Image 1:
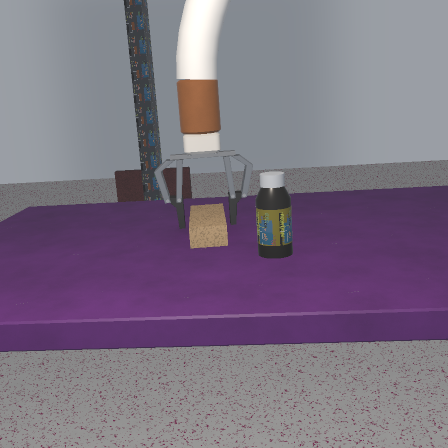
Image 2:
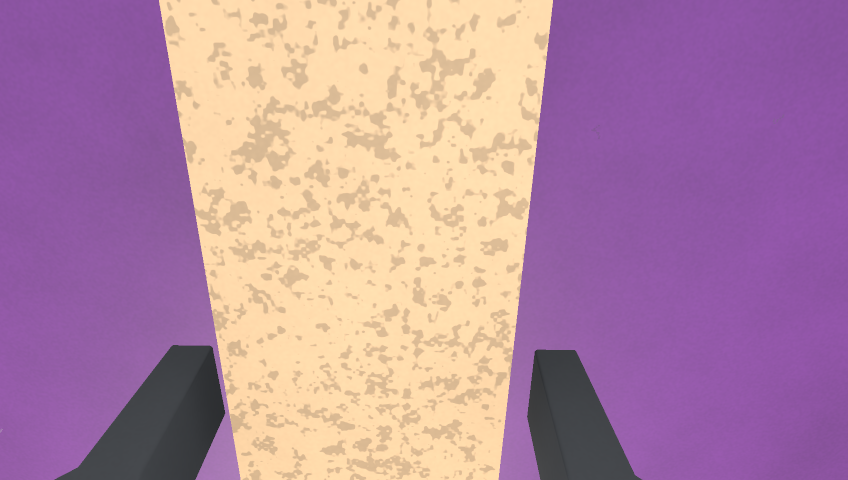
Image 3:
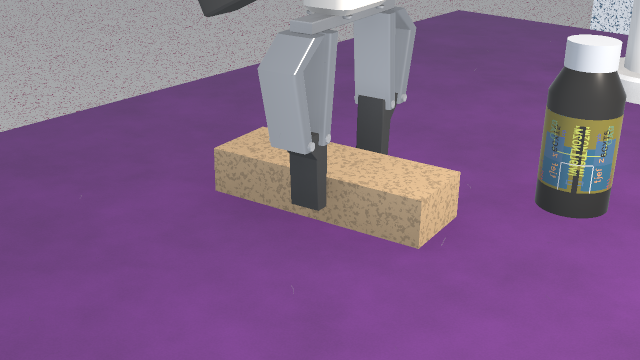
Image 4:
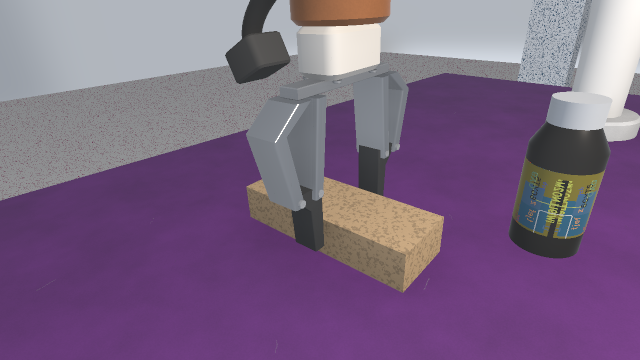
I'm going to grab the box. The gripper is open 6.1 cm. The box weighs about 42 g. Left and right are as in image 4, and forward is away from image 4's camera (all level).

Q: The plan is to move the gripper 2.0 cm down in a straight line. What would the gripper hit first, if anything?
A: The table
